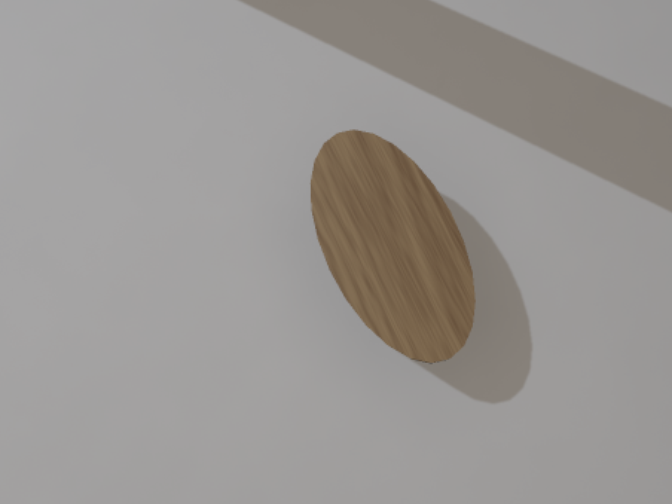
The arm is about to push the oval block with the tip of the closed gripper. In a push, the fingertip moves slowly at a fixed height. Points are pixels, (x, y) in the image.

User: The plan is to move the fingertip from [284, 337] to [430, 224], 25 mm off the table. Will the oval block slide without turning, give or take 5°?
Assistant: No.
